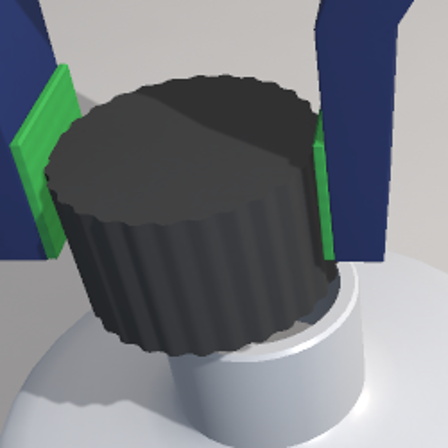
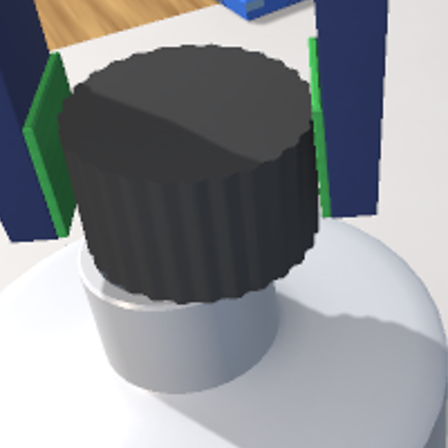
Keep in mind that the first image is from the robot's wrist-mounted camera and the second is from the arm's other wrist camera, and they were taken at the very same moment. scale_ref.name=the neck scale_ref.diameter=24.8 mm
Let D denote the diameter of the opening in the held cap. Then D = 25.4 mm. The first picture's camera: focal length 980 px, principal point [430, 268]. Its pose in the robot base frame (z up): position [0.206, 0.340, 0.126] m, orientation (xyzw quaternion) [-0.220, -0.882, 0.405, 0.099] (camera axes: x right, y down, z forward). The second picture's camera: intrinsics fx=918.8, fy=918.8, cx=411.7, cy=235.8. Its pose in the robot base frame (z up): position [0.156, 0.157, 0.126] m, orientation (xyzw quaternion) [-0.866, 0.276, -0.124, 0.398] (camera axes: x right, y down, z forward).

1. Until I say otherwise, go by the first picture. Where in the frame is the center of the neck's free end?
[257, 286]
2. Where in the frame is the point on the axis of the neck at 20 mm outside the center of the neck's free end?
[235, 149]
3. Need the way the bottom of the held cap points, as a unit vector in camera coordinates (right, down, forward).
[0.05, 0.76, 0.64]
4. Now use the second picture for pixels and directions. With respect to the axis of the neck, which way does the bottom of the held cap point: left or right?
left
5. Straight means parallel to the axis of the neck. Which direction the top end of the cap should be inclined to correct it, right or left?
It should be inclined to the left.
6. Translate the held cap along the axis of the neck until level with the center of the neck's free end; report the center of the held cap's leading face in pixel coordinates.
[208, 239]
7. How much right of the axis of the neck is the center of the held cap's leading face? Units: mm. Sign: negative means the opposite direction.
+4.6
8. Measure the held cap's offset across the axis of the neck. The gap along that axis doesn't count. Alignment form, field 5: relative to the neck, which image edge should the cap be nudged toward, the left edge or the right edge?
Left edge
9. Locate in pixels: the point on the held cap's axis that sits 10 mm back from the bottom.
[197, 162]
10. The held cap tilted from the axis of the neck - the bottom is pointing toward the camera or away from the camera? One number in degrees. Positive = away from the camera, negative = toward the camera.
+1
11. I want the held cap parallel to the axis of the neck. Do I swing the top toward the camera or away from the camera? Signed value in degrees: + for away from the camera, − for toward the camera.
+1
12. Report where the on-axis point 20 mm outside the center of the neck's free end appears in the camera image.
[143, 114]
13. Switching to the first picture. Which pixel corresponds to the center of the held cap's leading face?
[216, 269]
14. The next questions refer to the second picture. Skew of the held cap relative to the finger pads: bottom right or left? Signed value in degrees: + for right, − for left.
-3
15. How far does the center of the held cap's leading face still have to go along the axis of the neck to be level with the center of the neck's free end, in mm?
2.7 mm
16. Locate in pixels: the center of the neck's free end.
[173, 241]
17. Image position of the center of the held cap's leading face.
[205, 223]
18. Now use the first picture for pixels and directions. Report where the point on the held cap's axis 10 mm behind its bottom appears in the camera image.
[199, 202]
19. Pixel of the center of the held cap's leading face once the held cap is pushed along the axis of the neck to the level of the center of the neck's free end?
[219, 285]
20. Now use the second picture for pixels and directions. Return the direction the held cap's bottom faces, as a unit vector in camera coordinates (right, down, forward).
[-0.04, 0.75, 0.66]
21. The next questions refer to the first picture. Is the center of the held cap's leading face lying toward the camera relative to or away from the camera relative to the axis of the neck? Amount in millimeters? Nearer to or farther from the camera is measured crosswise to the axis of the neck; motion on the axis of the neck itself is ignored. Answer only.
1.3 mm away
